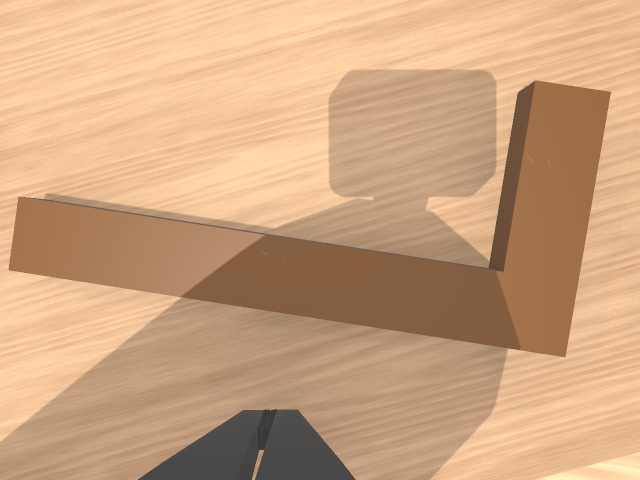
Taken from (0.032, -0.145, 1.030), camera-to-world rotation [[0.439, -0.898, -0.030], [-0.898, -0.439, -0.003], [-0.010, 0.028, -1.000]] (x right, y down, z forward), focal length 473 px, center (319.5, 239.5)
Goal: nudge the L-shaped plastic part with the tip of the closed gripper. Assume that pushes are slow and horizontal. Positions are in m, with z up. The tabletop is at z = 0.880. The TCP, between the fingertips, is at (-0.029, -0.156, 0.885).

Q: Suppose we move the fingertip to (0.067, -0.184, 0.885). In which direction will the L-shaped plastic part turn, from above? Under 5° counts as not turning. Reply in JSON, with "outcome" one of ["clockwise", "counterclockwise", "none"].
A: {"outcome": "counterclockwise"}
